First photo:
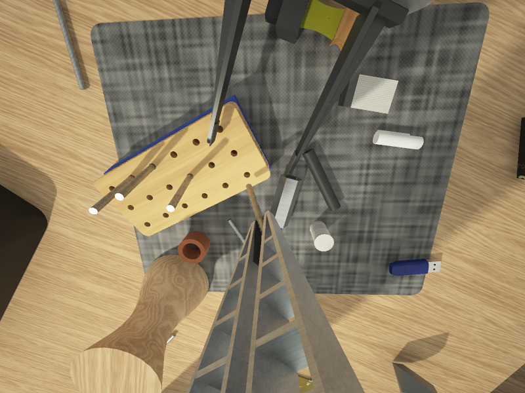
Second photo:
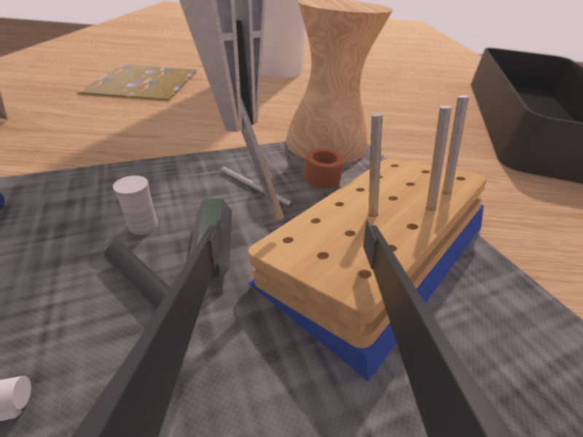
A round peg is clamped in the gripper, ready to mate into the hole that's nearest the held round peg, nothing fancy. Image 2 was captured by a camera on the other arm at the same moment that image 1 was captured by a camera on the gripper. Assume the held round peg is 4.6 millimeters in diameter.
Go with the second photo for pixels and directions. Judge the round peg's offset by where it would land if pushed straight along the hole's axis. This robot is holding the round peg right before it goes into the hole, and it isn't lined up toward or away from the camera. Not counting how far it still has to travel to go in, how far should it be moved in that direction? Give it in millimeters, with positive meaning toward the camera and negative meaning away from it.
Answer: +4.9 mm
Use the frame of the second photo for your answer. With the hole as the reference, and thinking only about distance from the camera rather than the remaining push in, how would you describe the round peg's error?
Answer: Further from the camera than the target
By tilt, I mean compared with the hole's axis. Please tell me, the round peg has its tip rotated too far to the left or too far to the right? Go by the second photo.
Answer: Too far to the right.
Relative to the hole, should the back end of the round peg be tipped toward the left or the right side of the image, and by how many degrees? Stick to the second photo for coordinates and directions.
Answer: Toward the right side, 10 degrees
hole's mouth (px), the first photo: (247, 174)
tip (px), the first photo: (248, 186)
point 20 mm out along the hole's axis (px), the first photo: (246, 185)
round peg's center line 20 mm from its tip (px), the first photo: (253, 199)
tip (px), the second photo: (278, 217)
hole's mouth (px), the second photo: (288, 240)
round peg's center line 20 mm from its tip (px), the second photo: (264, 178)
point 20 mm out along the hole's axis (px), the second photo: (283, 201)
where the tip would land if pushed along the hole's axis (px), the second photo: (281, 235)
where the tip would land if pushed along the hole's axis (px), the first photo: (248, 180)
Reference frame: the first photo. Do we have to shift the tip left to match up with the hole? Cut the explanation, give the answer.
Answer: yes
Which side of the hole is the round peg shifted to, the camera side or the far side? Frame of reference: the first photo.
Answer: The far side, 5.3 mm.
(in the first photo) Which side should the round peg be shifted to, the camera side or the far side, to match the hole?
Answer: The camera side, 5.3 mm.
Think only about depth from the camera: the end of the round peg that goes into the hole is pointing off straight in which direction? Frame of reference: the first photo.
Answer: Toward the camera
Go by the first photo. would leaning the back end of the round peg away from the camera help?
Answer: no
